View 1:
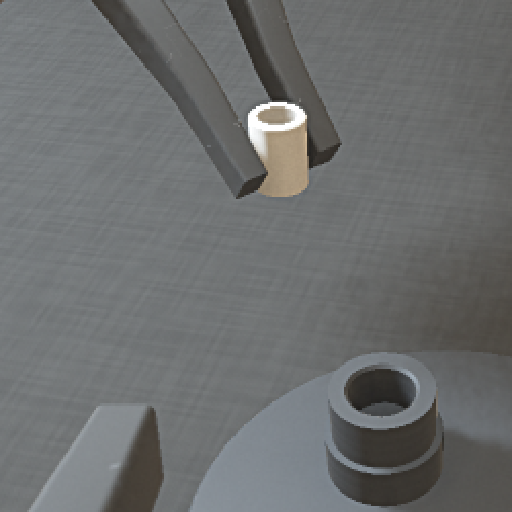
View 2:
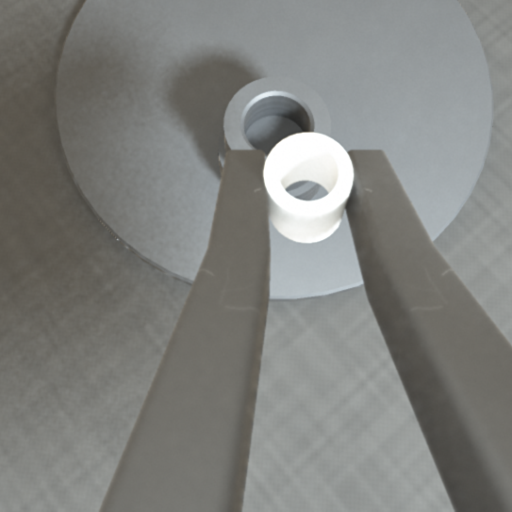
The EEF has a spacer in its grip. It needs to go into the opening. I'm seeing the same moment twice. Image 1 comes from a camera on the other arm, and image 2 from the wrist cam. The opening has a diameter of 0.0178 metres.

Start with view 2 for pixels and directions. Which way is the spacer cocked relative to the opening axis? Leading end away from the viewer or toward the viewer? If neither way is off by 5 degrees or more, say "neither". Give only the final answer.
neither
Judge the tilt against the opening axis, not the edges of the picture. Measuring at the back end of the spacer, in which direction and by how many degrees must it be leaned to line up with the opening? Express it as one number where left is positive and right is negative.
-3.5°
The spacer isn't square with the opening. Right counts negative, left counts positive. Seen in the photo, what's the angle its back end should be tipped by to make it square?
-3.5°
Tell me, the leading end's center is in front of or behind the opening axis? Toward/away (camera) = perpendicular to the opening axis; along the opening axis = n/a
In front
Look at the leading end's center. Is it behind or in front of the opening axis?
In front
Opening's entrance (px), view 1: (381, 389)
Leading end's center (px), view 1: (281, 182)
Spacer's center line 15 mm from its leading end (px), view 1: (277, 125)
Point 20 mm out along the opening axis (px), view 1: (379, 330)
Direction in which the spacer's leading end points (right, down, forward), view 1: [-0.02, 0.74, 0.68]
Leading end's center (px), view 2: (305, 205)
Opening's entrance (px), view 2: (277, 123)
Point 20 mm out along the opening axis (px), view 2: (281, 88)
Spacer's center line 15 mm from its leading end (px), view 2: (307, 177)
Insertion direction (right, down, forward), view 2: [0.00, 0.38, 0.93]
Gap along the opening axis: 45 mm
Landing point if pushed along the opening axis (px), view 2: (289, 261)
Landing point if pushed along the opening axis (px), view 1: (297, 320)
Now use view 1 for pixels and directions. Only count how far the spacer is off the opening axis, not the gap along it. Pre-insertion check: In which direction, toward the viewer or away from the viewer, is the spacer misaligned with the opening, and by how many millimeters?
Away from the viewer, 30 mm
